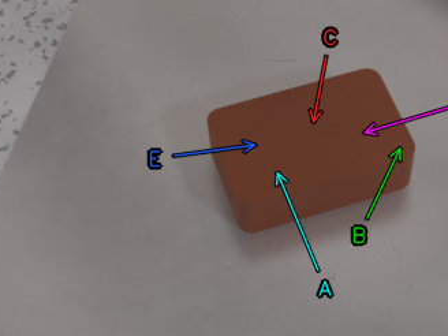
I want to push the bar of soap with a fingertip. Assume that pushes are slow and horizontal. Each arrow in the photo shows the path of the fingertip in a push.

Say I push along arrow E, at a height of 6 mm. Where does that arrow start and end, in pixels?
From (173, 155) to (254, 145)

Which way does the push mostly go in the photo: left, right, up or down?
right

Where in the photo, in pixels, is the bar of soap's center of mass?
(310, 149)

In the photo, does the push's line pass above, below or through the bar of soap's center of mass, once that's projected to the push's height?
Above it

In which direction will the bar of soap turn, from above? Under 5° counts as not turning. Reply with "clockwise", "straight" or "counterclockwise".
clockwise
